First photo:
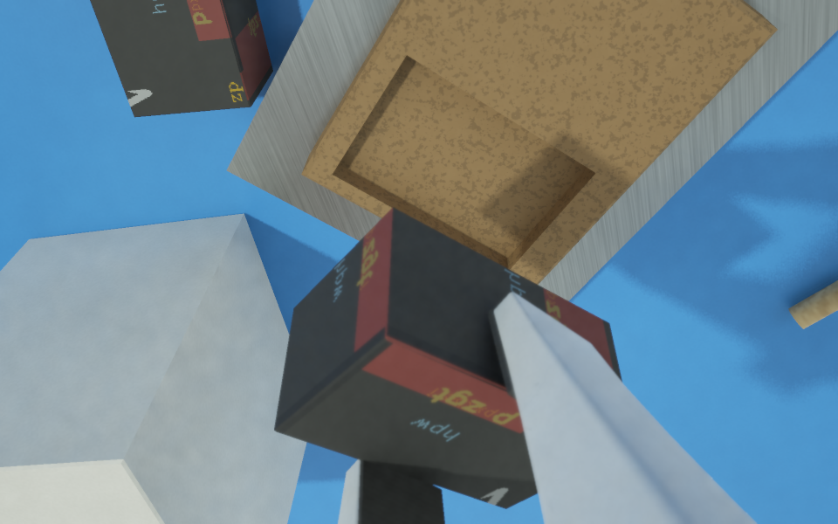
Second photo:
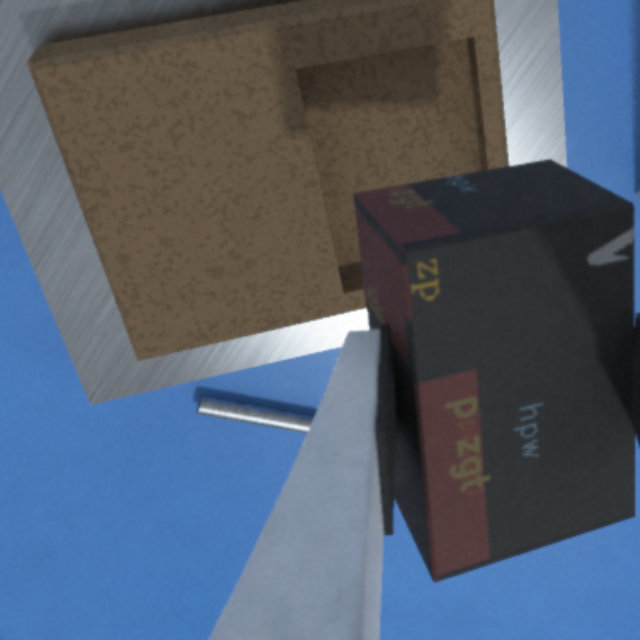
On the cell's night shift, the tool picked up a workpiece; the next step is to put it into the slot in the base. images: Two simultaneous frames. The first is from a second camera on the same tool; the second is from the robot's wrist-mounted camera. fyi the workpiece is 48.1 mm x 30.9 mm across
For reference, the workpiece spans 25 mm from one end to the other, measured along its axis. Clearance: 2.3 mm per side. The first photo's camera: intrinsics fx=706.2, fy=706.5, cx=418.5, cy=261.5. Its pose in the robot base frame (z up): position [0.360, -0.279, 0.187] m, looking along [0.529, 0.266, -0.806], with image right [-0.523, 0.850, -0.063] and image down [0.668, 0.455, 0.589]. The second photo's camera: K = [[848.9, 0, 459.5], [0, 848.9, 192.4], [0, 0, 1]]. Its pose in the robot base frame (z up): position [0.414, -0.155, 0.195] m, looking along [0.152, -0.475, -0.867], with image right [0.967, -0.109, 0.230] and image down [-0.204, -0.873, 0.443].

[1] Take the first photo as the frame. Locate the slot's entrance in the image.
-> (462,173)

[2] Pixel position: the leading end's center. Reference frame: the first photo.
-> (453,314)

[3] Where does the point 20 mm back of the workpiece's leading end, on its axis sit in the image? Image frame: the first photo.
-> (456,412)

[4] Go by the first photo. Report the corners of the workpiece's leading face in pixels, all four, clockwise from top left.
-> (392,205), (609,321), (497,393), (293,306)

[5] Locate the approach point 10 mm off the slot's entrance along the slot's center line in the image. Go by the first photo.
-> (461,195)

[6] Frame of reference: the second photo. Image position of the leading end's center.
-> (465,321)

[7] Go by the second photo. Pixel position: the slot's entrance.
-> (405,172)

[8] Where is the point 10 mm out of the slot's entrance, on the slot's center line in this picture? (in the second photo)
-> (414,193)

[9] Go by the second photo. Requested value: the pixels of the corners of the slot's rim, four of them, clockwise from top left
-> (295,69), (474,36), (497,258), (343,293)

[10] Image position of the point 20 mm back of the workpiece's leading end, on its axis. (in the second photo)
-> (517,381)

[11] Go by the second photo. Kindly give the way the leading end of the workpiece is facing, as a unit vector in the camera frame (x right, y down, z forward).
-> [-0.35, -0.27, 0.90]

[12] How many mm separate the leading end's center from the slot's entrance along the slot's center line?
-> 53.0 mm

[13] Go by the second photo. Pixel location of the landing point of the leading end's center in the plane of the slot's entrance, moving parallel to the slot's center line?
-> (405,177)

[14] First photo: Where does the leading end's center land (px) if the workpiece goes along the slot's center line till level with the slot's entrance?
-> (458,171)

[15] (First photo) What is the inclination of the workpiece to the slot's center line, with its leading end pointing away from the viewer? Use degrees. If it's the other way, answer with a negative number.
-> -12

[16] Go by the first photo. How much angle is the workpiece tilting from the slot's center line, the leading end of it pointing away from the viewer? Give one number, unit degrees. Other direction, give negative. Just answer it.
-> -12

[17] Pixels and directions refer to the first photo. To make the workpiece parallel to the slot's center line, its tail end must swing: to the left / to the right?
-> left

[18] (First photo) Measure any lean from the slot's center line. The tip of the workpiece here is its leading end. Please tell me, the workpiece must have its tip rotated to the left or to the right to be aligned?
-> To the right.

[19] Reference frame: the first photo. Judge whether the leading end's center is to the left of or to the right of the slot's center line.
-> left

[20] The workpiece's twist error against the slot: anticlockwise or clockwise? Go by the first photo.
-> The twist error is clockwise.
